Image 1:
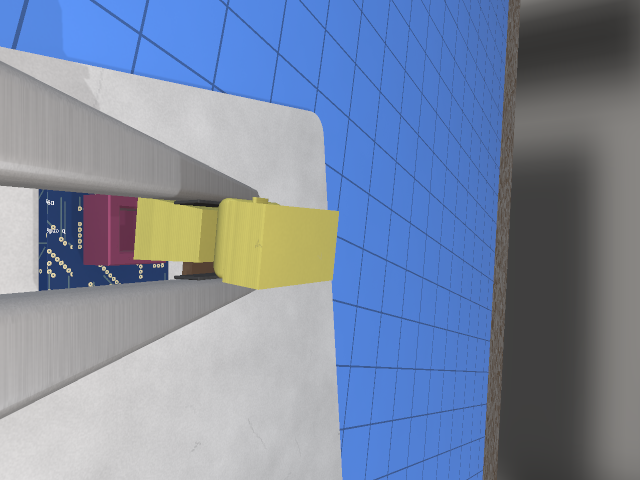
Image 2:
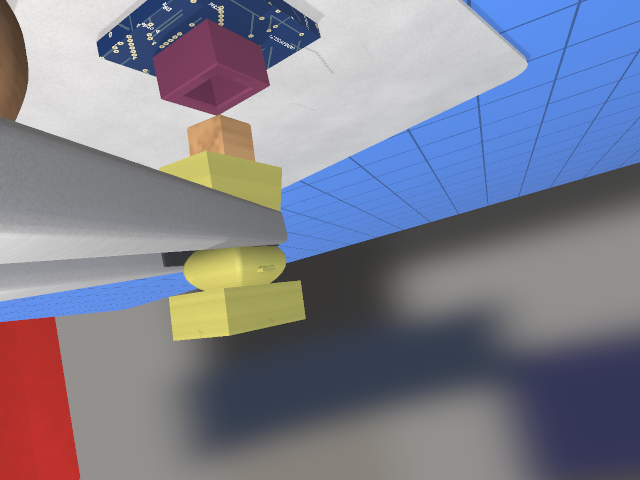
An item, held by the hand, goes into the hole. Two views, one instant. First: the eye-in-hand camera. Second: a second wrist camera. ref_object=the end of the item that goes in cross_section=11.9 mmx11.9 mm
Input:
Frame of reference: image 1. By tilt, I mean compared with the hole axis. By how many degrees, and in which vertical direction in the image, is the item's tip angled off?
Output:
6.3° up

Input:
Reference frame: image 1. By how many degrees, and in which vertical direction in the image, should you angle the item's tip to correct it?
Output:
6.3° down

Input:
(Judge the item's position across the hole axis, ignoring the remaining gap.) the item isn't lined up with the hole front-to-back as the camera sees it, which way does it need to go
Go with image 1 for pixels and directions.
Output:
back, away from the camera

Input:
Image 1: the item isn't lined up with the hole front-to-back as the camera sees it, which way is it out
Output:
forward, toward the camera

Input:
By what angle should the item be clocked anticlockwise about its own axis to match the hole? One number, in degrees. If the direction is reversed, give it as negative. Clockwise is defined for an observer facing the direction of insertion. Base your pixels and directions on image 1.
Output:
0.0
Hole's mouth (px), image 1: [139, 230]
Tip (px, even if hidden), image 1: [153, 224]
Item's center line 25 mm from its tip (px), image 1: [214, 233]
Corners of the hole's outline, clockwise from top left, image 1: [121, 207], [156, 210], [156, 250], [121, 251]
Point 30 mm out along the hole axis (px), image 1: [209, 229]
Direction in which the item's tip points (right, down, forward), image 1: [-0.83, -0.11, 0.54]
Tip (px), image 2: [219, 125]
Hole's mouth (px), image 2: [217, 93]
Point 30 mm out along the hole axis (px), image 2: [239, 195]
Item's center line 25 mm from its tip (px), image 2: [230, 217]
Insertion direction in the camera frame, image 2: [-0.23, -0.96, 0.15]
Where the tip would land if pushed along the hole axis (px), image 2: [210, 87]
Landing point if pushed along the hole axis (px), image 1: [128, 225]
